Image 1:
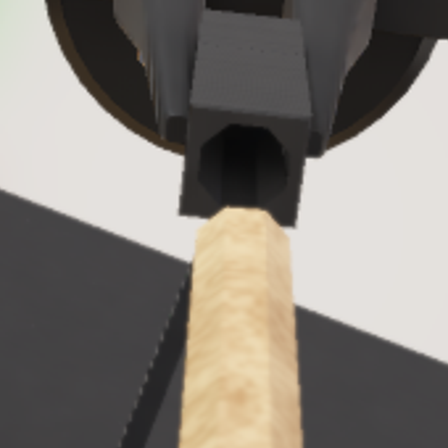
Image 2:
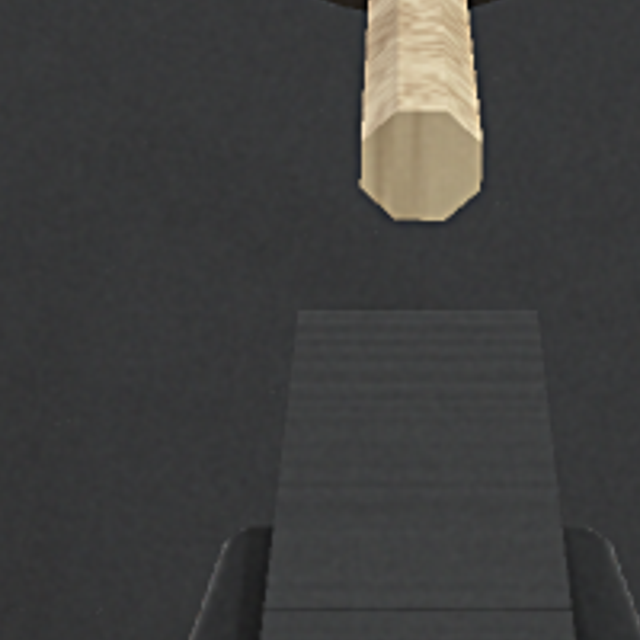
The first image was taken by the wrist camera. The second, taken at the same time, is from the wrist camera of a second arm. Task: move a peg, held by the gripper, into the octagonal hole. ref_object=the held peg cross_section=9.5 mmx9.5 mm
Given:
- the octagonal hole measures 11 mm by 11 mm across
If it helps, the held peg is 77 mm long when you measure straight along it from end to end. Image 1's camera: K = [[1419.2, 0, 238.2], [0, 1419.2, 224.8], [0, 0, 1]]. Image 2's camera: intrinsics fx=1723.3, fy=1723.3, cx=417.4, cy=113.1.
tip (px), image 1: x=241, y=251
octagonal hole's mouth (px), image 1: x=243, y=167
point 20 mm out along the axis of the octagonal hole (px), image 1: x=242, y=231
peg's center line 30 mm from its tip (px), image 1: x=239, y=412
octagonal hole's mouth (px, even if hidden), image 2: x=417, y=404
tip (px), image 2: x=421, y=165
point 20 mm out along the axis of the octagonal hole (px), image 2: x=417, y=247
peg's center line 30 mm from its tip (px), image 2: x=417, y=34
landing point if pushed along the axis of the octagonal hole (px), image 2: x=422, y=381
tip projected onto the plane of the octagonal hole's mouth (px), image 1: x=243, y=153

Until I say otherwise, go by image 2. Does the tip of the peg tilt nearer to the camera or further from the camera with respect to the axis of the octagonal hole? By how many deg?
nearer, 3°

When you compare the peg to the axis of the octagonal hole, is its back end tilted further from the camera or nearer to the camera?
further

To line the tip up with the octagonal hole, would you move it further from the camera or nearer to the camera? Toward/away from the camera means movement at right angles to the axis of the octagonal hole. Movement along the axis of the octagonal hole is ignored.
further

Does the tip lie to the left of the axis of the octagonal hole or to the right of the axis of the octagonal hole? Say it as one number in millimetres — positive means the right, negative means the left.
0

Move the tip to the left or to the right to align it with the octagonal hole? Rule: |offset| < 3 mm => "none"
none

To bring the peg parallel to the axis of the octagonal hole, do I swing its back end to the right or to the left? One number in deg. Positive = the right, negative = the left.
1
